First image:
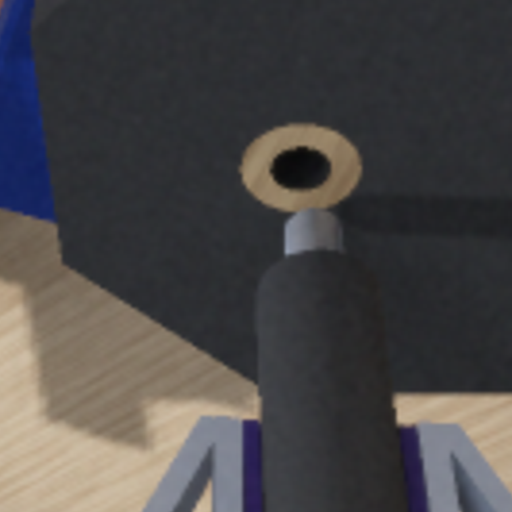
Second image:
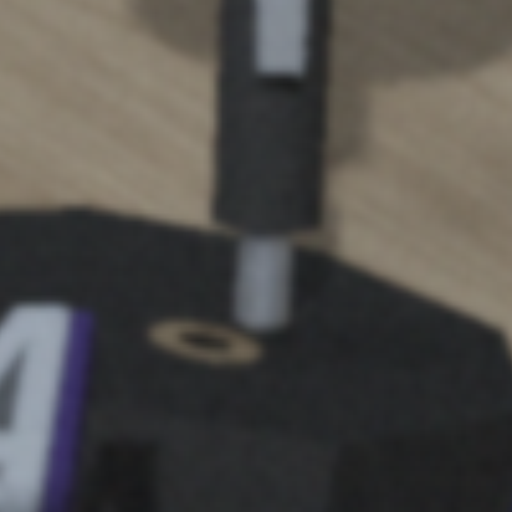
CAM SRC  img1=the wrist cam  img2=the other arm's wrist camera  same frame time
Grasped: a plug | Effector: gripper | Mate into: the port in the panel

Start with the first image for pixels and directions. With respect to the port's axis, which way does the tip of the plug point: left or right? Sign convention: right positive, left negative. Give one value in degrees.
-1.8
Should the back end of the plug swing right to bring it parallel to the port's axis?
no
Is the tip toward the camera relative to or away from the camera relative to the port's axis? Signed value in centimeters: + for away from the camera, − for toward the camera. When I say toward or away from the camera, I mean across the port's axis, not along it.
0.54
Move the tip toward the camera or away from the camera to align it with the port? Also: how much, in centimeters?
toward, 0.54 cm
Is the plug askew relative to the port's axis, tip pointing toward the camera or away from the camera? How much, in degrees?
away, 8.5°
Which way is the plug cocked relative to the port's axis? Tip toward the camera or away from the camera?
away
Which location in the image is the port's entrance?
(300, 169)
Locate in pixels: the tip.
(312, 225)
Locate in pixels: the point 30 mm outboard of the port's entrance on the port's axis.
(305, 418)
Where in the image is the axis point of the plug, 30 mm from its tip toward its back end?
(329, 445)
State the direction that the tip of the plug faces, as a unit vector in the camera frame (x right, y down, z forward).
[0.02, -0.61, 0.79]
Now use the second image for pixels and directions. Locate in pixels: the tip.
(261, 327)
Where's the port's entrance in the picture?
(205, 341)
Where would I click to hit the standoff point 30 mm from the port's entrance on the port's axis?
(261, 57)
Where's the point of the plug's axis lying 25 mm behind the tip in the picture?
(272, 86)
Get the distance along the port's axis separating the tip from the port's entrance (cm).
0.23 cm
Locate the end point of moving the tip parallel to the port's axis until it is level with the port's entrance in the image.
(257, 348)
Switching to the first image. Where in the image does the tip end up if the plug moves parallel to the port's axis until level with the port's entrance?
(312, 209)
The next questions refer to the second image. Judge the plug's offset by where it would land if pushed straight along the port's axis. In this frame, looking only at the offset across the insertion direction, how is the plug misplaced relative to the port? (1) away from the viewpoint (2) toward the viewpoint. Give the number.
1
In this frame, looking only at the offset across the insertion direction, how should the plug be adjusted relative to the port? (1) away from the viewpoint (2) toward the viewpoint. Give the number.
2
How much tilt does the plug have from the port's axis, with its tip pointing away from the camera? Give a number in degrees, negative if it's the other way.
-1.2
